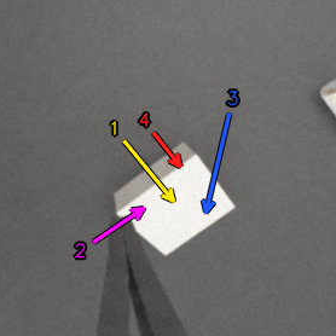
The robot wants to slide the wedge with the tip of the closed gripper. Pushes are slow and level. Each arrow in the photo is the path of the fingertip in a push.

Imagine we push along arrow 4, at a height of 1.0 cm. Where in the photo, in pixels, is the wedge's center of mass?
(170, 197)

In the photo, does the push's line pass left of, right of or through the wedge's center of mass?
Right of it

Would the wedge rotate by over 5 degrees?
Yes
